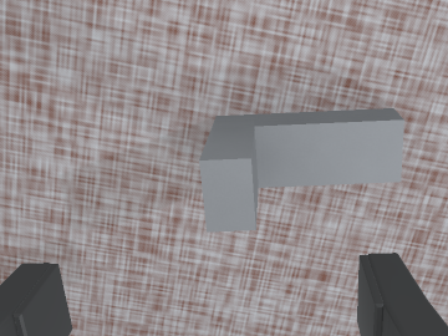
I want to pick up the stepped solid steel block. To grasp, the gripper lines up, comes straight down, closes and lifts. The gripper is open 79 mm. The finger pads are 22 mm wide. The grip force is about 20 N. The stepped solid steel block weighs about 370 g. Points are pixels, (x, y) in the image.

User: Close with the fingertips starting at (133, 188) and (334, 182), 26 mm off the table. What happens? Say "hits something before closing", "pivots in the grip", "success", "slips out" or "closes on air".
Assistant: success
